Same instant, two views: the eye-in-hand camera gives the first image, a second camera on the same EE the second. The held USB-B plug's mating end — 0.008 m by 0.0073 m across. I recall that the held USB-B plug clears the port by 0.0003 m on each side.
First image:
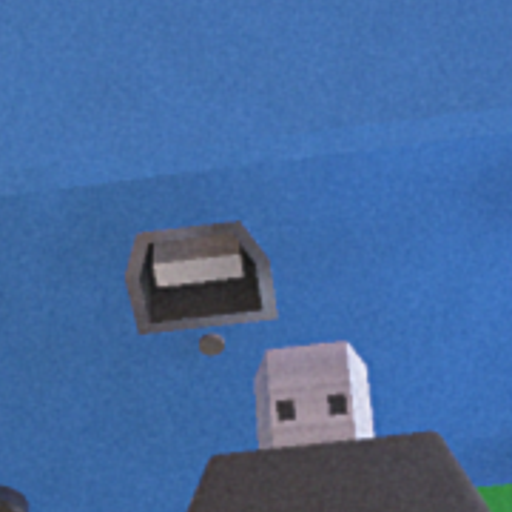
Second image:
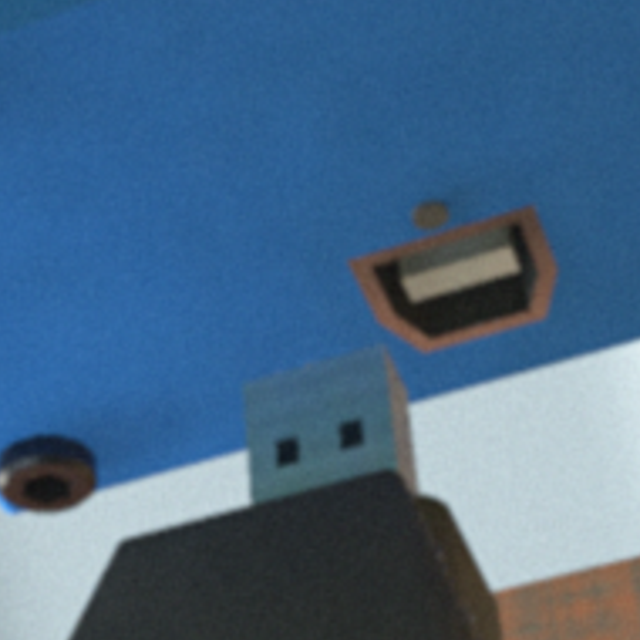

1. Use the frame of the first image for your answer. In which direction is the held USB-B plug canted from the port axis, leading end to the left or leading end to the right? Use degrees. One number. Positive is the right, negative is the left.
0

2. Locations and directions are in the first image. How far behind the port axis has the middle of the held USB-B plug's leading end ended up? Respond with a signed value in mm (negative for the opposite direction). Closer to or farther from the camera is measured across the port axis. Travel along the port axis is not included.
3

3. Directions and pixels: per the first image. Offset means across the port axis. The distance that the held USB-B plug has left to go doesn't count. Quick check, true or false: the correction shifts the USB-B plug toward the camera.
True

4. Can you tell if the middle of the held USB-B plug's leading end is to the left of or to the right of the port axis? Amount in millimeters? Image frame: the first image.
8 mm right

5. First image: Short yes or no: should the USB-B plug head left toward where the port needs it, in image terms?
Yes

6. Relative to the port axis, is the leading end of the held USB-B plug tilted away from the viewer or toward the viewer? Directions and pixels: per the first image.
Toward

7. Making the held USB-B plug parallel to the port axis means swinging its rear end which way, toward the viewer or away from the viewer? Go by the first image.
Toward
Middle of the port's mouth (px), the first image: x=198, y=278
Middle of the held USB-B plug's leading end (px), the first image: x=310, y=376
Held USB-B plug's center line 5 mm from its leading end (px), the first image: x=315, y=431
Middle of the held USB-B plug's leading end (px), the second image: x=333, y=400
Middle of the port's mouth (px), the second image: x=462, y=285
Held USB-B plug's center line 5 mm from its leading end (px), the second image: x=340, y=471
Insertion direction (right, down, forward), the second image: [-0.06, -0.87, 0.49]
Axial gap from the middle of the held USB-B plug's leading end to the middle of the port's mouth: 8 mm
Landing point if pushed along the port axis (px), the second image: x=320, y=288
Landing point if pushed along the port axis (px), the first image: x=303, y=298
